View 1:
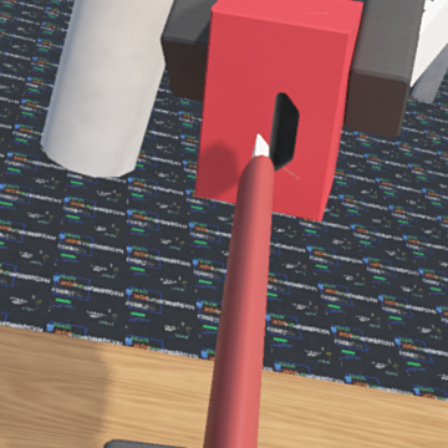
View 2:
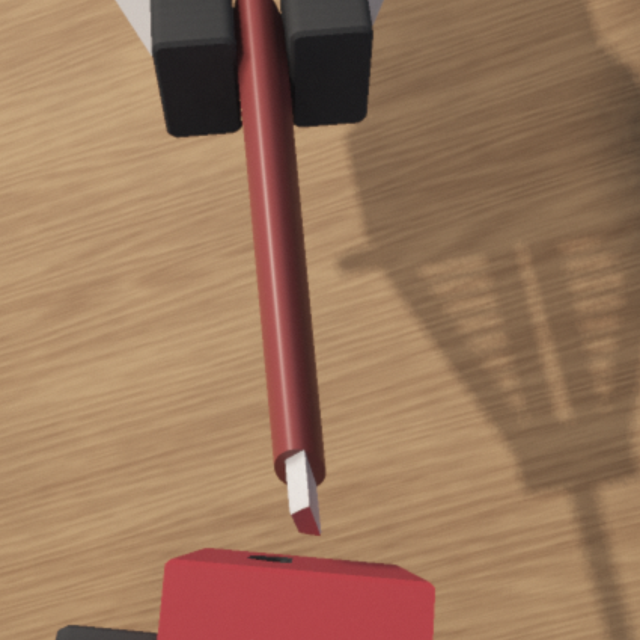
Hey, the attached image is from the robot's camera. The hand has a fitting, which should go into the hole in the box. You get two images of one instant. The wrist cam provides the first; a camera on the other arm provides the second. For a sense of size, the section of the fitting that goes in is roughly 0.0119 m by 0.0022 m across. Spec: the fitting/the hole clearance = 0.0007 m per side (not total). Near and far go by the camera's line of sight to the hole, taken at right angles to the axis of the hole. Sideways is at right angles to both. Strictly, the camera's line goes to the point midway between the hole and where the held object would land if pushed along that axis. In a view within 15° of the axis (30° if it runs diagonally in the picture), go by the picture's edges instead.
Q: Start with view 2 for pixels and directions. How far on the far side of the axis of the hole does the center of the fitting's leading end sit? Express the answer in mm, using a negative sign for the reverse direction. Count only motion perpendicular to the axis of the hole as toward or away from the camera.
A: 3.8
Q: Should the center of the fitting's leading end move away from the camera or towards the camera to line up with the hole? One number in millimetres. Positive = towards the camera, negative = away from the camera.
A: 3.8
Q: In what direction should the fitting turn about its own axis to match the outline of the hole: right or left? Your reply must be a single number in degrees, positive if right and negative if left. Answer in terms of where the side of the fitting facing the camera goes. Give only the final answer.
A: 6
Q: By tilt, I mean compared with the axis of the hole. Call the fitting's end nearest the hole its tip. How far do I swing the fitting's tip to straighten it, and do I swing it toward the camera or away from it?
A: 16°, away from the camera
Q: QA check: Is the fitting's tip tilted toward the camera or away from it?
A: The tip is tilted 16° toward the camera.
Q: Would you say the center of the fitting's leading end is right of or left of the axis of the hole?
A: Right
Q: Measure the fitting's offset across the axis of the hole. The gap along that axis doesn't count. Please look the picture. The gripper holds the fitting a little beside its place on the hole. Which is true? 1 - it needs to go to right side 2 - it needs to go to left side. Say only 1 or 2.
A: 2
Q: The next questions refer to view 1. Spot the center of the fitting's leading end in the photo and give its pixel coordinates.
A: (257, 161)
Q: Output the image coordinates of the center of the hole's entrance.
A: (283, 133)
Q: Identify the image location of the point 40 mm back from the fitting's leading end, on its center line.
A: (235, 384)
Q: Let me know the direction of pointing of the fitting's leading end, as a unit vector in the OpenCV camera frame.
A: [0.11, -0.66, 0.75]
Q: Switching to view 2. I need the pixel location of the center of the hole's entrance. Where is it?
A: (270, 558)
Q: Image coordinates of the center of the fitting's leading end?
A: (305, 522)
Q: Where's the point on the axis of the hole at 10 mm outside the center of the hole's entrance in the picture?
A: (279, 452)
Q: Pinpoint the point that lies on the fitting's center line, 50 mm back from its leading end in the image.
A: (267, 118)
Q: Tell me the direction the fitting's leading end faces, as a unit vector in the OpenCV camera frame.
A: [0.07, 0.88, -0.47]
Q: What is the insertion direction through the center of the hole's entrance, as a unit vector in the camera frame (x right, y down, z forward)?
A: [-0.08, 0.97, -0.21]
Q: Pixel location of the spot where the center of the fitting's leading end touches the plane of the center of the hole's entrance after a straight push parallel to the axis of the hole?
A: (302, 559)
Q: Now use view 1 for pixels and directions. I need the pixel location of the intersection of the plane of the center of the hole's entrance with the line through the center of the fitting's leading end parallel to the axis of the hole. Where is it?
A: (262, 152)
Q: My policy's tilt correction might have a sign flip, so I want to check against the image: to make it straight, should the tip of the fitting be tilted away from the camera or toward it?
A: The tip should be tilted away from the camera.
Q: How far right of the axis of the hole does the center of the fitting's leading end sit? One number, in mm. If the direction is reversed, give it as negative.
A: -1.9
